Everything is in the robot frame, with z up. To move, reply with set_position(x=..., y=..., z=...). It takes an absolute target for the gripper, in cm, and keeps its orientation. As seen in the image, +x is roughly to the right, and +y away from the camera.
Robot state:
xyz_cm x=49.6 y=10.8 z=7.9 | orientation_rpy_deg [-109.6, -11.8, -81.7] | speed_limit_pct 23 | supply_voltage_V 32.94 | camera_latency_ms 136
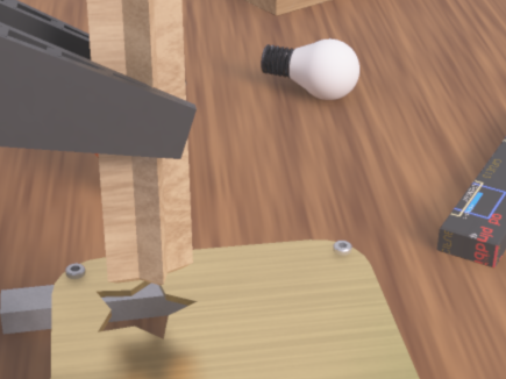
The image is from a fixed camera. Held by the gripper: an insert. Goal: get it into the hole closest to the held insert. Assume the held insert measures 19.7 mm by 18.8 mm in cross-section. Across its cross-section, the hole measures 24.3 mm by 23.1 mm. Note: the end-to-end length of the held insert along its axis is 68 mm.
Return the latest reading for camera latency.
136 ms

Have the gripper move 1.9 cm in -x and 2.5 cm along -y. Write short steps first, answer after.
Now at x=49.6 y=10.8 z=7.9
Move by x=-1.9 y=-2.5 z=0.0
x: 49.6 - 1.9 = 47.7
y: 10.8 - 2.5 = 8.3
z: 7.9 + 0.0 = 7.9
So: set_position(x=47.7, y=8.3, z=7.9)

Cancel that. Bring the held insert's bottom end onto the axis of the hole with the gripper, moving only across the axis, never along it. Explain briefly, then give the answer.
Now at x=49.6 y=10.8 z=7.9
Move by x=-0.2 y=0.3 z=0.0
x: 49.6 - 0.2 = 49.4
y: 10.8 + 0.3 = 11.1
z: 7.9 + 0.0 = 7.9
So: set_position(x=49.4, y=11.1, z=7.9)
